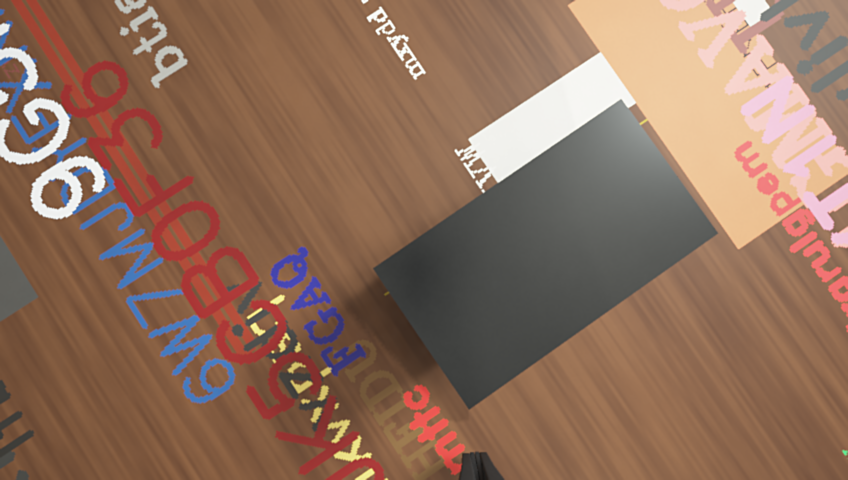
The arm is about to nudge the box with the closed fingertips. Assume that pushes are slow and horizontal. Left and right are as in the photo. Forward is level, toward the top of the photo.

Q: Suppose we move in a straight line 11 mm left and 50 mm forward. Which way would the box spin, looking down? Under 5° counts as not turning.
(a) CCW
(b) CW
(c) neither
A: b
